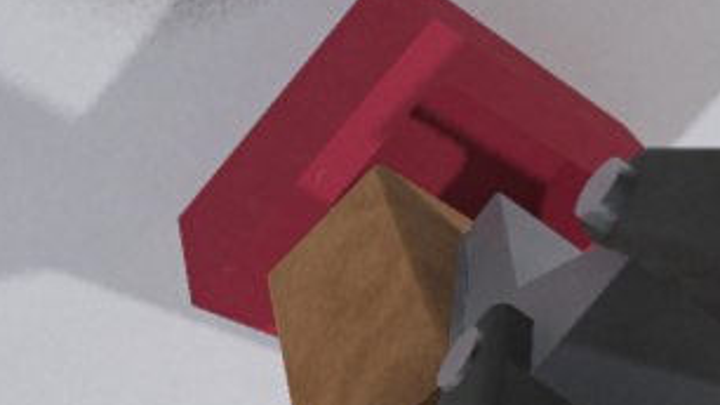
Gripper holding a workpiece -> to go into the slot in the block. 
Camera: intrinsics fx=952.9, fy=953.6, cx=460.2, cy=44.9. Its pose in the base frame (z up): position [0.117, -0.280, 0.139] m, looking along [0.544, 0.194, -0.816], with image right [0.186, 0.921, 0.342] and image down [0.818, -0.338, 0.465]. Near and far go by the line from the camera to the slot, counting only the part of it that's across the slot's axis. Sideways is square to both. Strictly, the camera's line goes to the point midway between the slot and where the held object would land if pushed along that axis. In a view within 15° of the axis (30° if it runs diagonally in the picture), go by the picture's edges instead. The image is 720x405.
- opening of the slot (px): (486, 208)
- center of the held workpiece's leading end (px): (430, 281)
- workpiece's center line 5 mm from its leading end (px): (441, 312)
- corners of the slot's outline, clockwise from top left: (439, 76), (631, 199), (524, 315), (319, 217)
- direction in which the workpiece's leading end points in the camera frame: [-0.29, -0.49, 0.82]
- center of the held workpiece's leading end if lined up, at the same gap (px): (532, 285)
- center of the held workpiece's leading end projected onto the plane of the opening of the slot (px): (391, 201)

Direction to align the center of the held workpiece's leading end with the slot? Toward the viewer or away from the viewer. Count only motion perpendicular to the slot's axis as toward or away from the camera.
away

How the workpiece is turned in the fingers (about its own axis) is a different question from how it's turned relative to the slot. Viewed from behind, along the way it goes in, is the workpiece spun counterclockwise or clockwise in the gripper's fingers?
clockwise

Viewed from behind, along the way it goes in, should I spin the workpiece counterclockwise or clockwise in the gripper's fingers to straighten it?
counterclockwise

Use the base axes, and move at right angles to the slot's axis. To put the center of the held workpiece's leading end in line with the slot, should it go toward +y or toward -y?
+y

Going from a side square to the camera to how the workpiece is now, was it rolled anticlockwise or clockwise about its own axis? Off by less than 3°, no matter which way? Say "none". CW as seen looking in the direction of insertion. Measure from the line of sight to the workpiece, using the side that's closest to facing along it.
anticlockwise

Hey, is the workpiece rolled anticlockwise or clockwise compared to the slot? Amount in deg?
clockwise, 3°

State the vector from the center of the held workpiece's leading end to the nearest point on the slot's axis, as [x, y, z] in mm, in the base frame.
[7.4, 12.1, 0.0]

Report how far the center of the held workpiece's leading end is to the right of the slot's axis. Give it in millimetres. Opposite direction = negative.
-10.6
